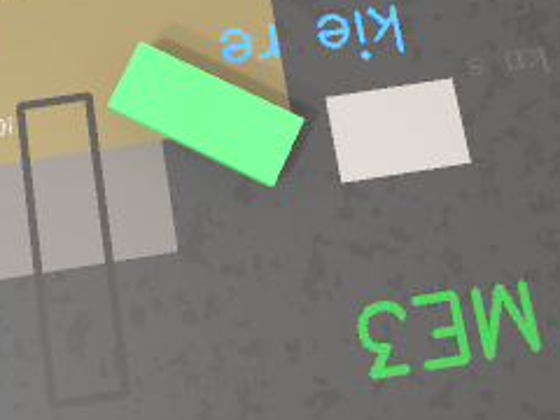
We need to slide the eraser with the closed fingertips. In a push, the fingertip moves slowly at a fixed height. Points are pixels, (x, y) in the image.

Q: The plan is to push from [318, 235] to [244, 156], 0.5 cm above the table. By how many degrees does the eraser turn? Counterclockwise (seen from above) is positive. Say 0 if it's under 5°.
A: 0
